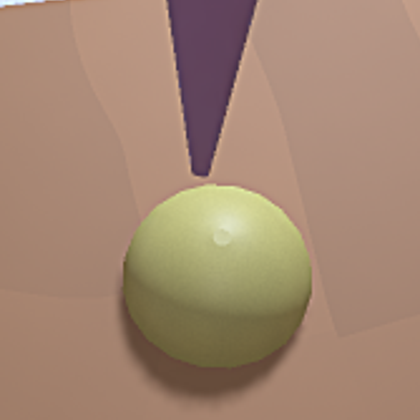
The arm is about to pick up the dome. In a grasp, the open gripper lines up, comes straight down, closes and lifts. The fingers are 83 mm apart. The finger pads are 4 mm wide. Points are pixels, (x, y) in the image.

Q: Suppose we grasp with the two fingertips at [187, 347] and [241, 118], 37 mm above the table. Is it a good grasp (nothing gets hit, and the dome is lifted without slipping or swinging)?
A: No
